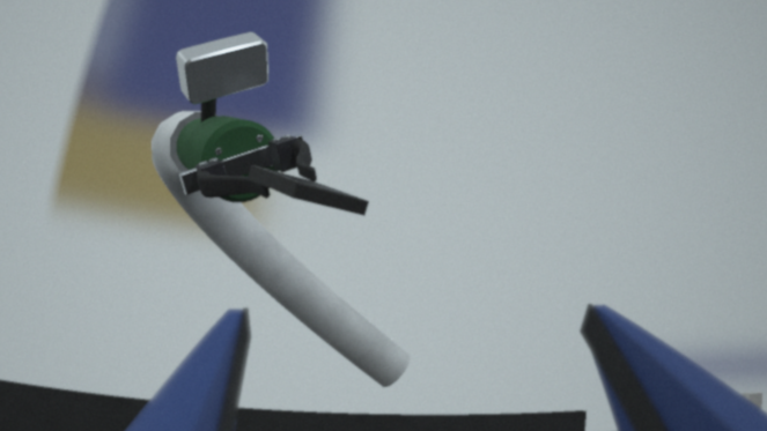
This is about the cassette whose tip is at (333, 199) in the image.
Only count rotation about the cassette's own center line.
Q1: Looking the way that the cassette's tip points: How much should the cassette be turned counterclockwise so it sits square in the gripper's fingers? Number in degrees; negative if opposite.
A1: -31.6
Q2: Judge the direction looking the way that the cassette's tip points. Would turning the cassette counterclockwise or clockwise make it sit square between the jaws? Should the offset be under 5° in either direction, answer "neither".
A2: clockwise
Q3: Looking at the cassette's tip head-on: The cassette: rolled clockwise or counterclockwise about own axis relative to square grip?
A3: clockwise
